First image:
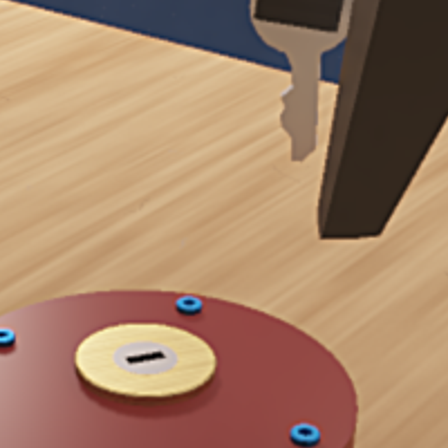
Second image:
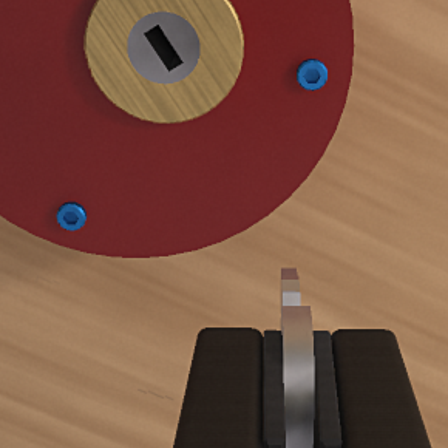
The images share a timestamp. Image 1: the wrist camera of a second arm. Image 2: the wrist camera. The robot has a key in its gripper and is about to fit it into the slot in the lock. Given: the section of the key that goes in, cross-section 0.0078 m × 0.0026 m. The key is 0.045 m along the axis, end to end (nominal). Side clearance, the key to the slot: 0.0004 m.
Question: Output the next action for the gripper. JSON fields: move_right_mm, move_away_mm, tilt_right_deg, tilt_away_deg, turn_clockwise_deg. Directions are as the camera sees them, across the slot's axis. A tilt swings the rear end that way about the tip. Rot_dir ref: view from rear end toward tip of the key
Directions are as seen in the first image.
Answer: {"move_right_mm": -29.6, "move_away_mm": -20.2, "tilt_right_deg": 2, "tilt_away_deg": 0, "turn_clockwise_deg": -32}
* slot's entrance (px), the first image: [145, 357]
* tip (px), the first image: [296, 159]
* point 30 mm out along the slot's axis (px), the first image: [149, 231]
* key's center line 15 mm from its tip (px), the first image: [299, 92]
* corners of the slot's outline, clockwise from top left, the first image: [123, 357], [160, 350], [167, 358], [129, 365]
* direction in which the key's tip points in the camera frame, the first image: [0.03, 0.89, 0.45]
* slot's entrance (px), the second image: [163, 48]
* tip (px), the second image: [288, 274]
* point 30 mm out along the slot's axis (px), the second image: [145, 92]
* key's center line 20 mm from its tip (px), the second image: [292, 335]
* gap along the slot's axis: 39.1 mm
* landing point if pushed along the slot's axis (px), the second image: [283, 184]
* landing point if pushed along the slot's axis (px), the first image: [284, 320]
